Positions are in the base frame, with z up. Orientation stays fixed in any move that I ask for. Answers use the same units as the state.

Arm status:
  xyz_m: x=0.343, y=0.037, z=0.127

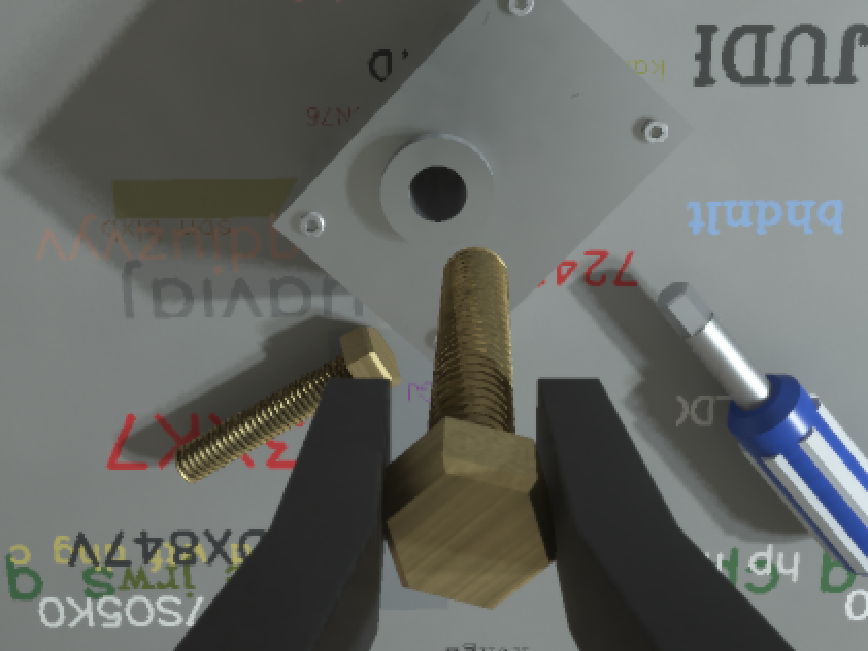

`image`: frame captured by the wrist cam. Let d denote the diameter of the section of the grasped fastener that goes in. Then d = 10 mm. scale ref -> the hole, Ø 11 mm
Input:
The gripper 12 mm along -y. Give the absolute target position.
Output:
x=0.343, y=0.025, z=0.127
